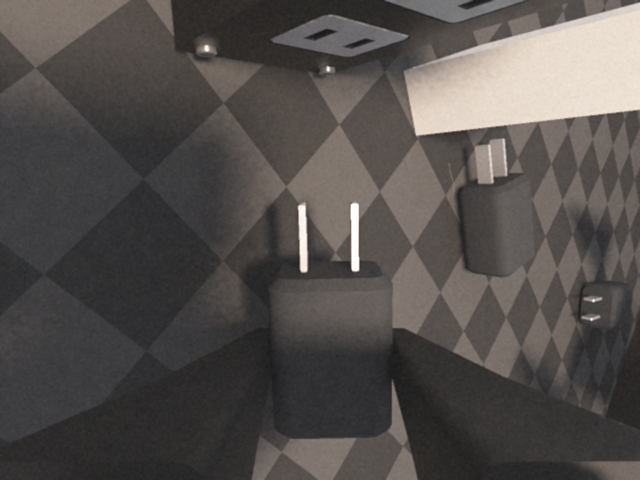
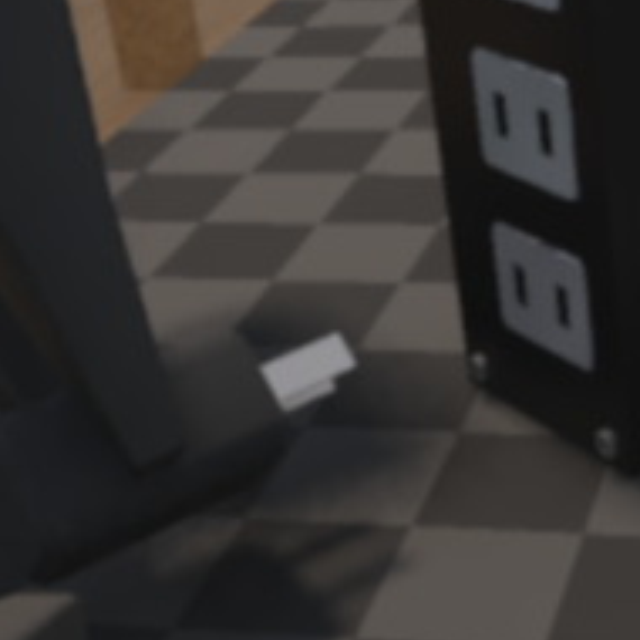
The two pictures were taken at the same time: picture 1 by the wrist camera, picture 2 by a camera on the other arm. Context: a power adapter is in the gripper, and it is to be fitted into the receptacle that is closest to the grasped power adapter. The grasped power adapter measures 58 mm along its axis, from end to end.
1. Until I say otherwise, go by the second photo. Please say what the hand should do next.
Twist the power adapter 41 deg clockwise, as seen from its tail end. Move the power adapter 3.4 mm down in the image and 5.1 mm toward the camera. Then push it straight in.
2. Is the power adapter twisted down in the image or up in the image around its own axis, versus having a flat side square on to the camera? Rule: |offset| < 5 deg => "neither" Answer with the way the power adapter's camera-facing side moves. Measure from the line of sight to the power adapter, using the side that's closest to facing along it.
up
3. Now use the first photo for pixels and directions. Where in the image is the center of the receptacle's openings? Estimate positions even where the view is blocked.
(340, 39)
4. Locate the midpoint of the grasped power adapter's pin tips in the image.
(328, 202)
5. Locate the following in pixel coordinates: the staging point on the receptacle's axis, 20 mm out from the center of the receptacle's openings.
(342, 124)
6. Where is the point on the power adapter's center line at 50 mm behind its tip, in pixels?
(331, 389)
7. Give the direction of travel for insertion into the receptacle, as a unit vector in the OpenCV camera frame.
[-0.04, -0.99, -0.16]
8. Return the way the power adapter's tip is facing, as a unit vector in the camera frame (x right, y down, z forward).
[-0.02, -0.98, -0.19]
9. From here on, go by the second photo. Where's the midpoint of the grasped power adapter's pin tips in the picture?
(336, 361)
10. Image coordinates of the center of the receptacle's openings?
(541, 296)
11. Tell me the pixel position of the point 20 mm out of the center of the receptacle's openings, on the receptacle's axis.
(449, 335)
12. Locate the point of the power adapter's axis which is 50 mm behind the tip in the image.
(57, 489)
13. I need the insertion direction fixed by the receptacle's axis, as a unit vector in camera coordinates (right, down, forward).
[0.76, -0.34, 0.56]
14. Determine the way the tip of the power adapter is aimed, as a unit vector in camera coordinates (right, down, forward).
[0.75, -0.37, 0.55]
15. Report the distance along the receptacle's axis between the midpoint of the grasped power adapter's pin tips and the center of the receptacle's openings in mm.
38.9 mm
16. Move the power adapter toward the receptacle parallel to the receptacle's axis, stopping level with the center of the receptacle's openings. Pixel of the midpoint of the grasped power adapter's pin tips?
(520, 284)
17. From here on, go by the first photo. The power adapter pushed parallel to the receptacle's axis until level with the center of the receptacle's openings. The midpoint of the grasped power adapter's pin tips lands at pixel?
(321, 34)
